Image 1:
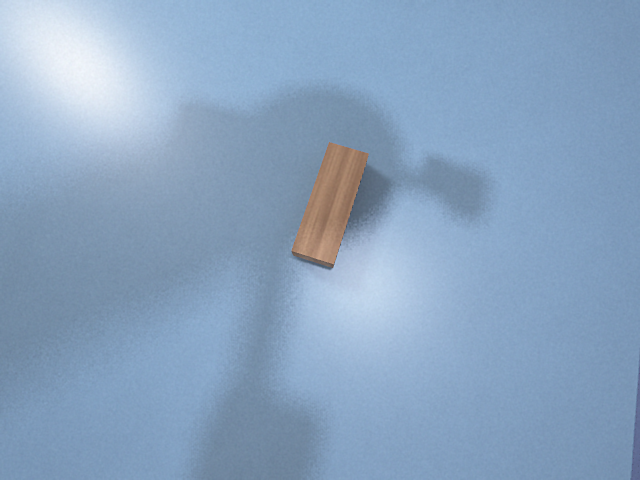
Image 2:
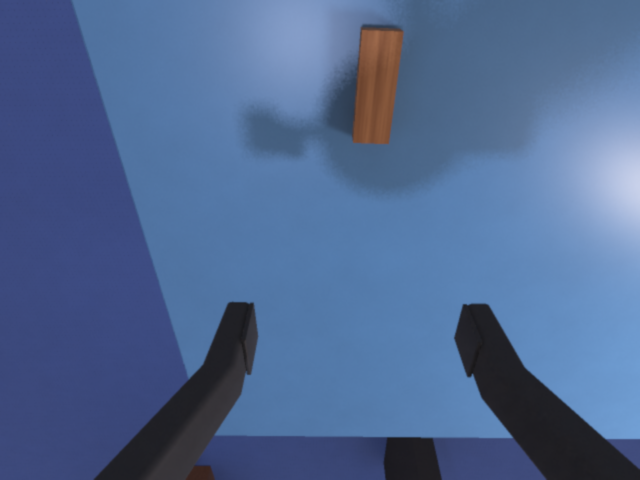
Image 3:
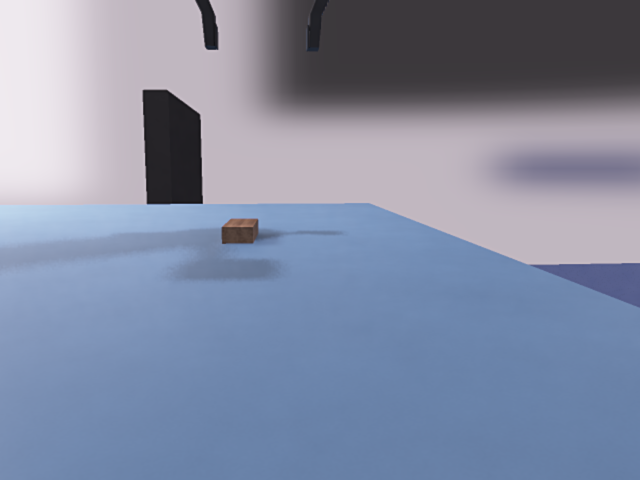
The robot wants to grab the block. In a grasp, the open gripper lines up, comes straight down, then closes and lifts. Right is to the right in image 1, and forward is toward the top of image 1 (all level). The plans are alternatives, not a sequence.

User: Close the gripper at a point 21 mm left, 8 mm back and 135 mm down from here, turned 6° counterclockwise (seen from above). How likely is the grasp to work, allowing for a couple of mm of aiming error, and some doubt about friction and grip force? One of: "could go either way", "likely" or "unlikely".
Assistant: likely

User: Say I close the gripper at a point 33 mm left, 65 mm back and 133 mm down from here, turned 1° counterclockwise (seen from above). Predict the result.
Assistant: It's held firmly, and lifts cleanly.

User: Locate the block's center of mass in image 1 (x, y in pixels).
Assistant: (331, 204)
